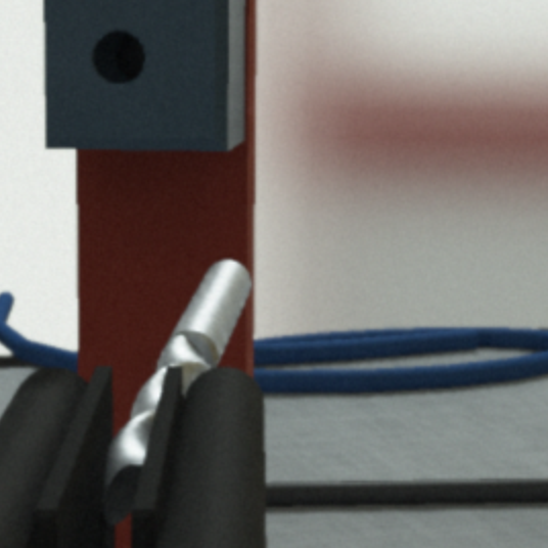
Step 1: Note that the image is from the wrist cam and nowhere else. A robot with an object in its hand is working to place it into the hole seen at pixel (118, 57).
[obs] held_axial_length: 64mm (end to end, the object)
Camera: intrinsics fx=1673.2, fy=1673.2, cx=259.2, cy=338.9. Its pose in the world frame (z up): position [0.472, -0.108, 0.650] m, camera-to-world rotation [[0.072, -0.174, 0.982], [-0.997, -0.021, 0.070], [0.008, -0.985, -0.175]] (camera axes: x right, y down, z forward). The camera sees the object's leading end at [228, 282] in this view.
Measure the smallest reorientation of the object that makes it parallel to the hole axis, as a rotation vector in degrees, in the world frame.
[0, 6, 2]
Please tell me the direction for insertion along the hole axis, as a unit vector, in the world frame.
[1.00, 0.00, 0.00]
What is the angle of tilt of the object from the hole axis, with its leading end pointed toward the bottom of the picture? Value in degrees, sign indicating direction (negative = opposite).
-6
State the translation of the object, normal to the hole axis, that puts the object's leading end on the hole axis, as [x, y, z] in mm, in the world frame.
[0.0, 12.5, 24.5]
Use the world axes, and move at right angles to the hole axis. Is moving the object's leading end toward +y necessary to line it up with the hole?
Yes
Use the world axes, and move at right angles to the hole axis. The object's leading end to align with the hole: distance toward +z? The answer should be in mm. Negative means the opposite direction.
+24.5
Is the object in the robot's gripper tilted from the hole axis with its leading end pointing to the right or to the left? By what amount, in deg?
Right, 2 deg
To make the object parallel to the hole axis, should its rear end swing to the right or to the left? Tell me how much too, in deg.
Right, 2 deg
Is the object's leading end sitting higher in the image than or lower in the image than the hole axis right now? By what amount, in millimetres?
Lower, 24.6 mm
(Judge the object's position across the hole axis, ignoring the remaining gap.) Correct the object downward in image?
No
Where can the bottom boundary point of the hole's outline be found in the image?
[119, 84]
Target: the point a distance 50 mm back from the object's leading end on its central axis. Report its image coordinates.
[152, 433]
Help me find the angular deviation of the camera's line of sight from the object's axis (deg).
16 deg
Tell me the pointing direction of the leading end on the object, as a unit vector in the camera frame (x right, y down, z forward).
[0.11, -0.28, 0.95]
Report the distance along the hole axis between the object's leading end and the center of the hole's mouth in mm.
Can't tell exactly when looking along the axis: about 0 to 13 mm. A look from the side would help.
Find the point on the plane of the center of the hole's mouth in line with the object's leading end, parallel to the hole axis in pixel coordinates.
[230, 279]
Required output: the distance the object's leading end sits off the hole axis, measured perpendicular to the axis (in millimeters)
27.5 mm
